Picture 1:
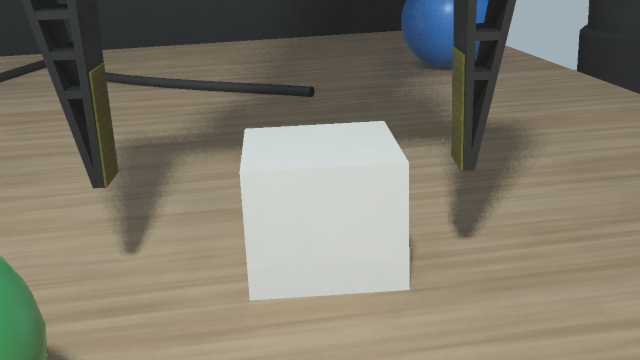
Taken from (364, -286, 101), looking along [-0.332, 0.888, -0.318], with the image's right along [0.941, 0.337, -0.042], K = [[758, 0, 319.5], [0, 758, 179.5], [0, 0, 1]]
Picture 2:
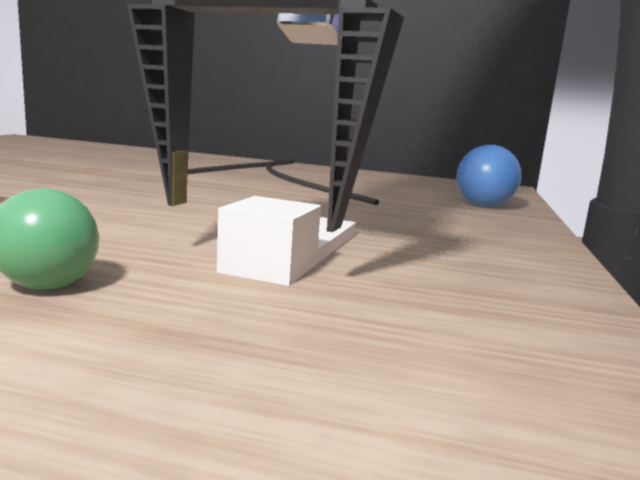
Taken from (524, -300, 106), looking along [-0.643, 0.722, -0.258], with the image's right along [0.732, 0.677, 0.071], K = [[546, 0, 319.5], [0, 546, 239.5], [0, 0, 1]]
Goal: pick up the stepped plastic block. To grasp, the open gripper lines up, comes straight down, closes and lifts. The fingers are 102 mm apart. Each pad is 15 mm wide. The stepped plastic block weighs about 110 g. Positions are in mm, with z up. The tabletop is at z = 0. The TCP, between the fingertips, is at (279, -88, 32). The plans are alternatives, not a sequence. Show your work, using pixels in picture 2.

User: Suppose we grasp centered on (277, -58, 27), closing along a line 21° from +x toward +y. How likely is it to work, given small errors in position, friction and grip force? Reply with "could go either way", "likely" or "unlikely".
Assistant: Open fingertips: (217, 207) and (360, 229)
Their height above the table: 27 mm
Way in: clear.
The fingers overlap it by 11 mm from their tips.
Width at the pads: 46 mm
Once gripped, the pads press on it head-on.
Weight: about 110 g
Center of mass: (284, 237), 1 mm horizontally from the middle of where it's gripped
The pads can hold that.
Answer: likely

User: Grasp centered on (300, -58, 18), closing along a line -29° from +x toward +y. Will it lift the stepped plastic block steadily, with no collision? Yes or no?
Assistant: Open fingertips: (287, 220) and (337, 265)
Their height above the table: 18 mm
Way in: clear.
The fingers overlap it by 21 mm from their tips.
They meet a corner or a slope.
That's too steep for friction to hold.
Answer: No

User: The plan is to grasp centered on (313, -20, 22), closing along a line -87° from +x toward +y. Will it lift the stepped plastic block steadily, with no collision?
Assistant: Open fingertips: (313, 241) and (403, 219)
Their height above the table: 22 mm
Way in: a finger hits the stepped plastic block at (306, 213).
Answer: No

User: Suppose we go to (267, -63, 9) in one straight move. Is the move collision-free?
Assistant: Path of the gripper's tip: (251, 216) to (267, 243)
Height above the table: 32 mm to 9 mm
Nothing is in the way.
Answer: Yes

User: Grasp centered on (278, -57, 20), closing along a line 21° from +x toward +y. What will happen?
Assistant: Open fingertips: (218, 218) and (361, 242)
Their height above the table: 20 mm
Way in: clear.
The fingers overlap it by 19 mm from their tips.
Width at the pads: 46 mm
Once gripped, the pads press on it head-on.
Weight: about 110 g
Center of mass: (284, 237), 1 mm horizontally from the middle of where it's gripped
The pads can hold that.
Answer: It's held firmly, and lifts cleanly.

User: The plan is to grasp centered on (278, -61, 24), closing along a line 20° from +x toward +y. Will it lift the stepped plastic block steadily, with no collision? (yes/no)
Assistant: Open fingertips: (214, 211) and (357, 236)
Their height above the table: 24 mm
Way in: clear.
The fingers overlap it by 14 mm from their tips.
Width at the pads: 46 mm
Once gripped, the pads press on it head-on.
Weight: about 110 g
Center of mass: (284, 237), 2 mm horizontally from the middle of where it's gripped
The pads can hold that.
Answer: yes

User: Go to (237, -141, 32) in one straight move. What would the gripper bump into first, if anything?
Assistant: Path of the gripper's tip: (251, 216) to (135, 211)
Height above the table: 32 mm to 32 mm
After 19 mm, a finger hits the stepped plastic block at (292, 219).
Answer: The stepped plastic block

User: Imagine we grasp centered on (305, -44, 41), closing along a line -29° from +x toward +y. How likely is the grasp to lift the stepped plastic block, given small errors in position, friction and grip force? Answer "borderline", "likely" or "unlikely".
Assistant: Open fingertips: (308, 188) and (364, 222)
Their height above the table: 41 mm
Way in: clear.
Between the pads: nothing. They close 2 mm short of it.
Answer: unlikely
